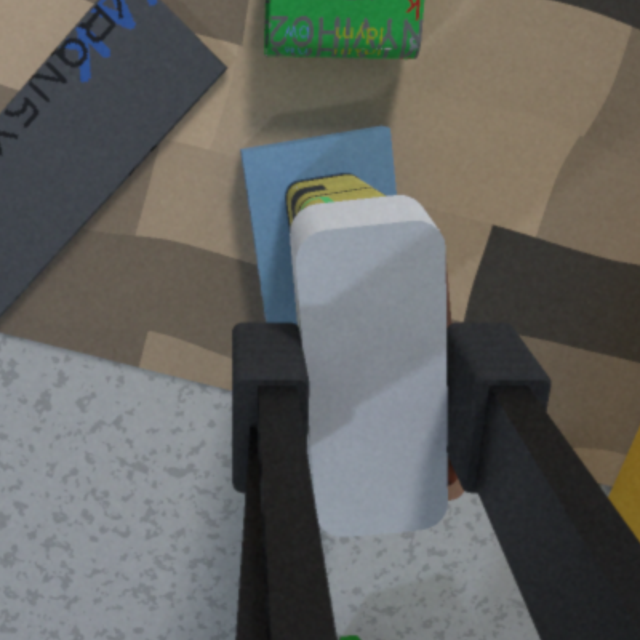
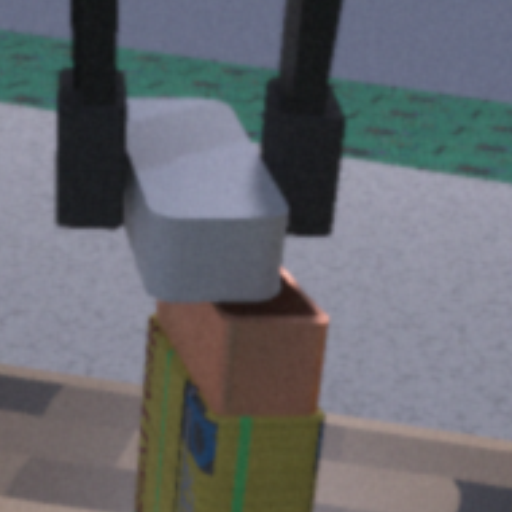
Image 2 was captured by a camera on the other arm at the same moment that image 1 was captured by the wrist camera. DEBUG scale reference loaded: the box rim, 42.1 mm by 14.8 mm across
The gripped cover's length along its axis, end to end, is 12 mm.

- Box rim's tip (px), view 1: (406, 379)
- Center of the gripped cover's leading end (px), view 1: (364, 354)
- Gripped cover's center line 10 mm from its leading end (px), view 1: (374, 385)
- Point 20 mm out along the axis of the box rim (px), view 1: (440, 427)
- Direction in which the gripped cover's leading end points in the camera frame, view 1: [0.00, -0.44, 0.90]
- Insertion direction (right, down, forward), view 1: [-0.03, -0.31, 0.95]
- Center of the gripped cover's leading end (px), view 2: (188, 232)
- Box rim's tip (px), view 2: (239, 273)
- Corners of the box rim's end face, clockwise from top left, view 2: (159, 231), (250, 233), (333, 323), (225, 323)
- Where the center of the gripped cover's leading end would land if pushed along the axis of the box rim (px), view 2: (185, 259)
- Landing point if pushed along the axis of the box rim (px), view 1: (359, 346)
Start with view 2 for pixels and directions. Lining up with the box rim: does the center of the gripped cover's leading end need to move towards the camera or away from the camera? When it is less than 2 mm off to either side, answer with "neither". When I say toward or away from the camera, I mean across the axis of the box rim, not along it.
Towards
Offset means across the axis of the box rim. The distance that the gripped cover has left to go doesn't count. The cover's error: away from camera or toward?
Away from the camera.
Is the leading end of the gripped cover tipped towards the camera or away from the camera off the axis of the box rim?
Away
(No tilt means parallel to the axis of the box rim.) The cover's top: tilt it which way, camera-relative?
Away from the camera.
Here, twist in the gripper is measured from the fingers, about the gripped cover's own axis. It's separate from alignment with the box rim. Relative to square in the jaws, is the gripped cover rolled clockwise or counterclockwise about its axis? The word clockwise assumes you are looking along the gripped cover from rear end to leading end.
Counterclockwise
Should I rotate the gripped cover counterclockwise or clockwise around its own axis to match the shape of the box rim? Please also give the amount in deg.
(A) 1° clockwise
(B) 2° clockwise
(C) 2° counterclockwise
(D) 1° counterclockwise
C
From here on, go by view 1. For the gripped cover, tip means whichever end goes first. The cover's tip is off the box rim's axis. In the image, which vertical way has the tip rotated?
Up
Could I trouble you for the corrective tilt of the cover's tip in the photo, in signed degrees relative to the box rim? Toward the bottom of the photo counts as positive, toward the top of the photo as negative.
+8°
